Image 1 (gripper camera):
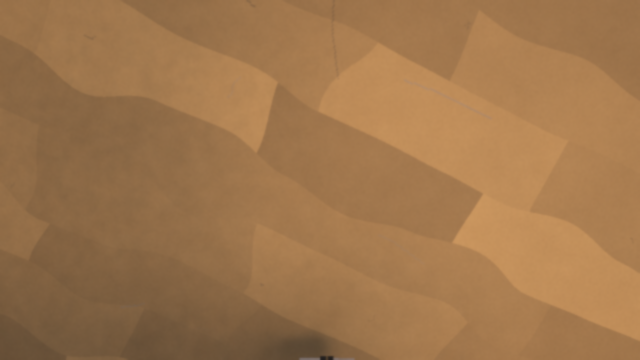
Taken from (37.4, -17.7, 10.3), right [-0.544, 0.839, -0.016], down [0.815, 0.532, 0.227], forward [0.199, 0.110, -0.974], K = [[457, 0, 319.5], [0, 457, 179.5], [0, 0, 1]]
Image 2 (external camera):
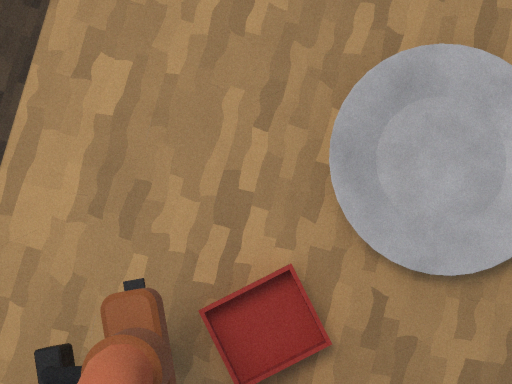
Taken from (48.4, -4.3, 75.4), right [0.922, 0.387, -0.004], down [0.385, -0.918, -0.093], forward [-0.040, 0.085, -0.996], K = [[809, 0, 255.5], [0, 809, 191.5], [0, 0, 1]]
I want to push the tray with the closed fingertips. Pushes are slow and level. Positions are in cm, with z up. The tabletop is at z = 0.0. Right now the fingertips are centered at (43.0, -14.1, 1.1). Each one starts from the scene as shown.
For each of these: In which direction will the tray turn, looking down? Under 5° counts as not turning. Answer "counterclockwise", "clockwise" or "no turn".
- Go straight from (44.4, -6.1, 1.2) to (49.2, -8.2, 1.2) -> no turn
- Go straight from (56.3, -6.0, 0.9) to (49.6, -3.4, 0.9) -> counterclockwise
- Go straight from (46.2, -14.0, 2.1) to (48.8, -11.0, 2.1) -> no turn
